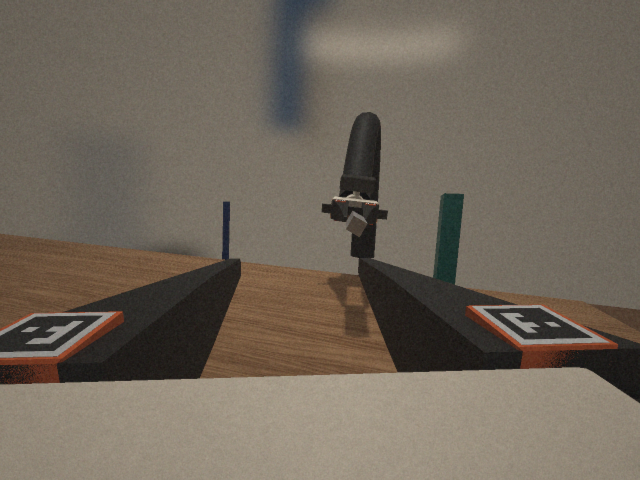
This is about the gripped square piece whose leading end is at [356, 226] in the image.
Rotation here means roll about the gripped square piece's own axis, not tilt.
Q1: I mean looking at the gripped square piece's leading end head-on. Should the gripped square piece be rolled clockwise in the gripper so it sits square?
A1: No

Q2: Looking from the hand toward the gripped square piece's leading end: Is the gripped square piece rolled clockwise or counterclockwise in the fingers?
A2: Counterclockwise

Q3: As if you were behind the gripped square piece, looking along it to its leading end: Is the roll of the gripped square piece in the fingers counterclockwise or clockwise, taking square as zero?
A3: Counterclockwise
